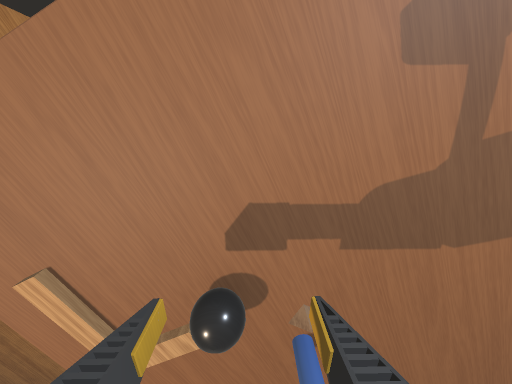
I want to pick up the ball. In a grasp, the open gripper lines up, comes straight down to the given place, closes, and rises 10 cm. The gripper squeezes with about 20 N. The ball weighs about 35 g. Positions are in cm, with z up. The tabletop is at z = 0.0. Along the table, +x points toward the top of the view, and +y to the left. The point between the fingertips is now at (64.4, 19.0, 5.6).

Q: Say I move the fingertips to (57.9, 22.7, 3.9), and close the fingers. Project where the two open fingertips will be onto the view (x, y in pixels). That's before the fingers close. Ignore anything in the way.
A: (143, 347) and (253, 346)

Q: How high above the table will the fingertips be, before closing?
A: 3.9 cm

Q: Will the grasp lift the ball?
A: No

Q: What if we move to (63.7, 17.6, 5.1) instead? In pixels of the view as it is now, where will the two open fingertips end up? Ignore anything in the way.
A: (192, 308) and (327, 306)

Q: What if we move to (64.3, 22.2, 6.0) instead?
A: (111, 316) and (260, 314)

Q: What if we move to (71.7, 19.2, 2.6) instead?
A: (164, 184) and (305, 183)

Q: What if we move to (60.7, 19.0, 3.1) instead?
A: (185, 314) and (297, 312)

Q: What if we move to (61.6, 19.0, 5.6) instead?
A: (172, 339) and (306, 337)

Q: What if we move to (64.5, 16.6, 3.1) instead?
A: (211, 276) and (332, 275)

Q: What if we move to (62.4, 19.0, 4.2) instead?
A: (178, 311) and (301, 309)
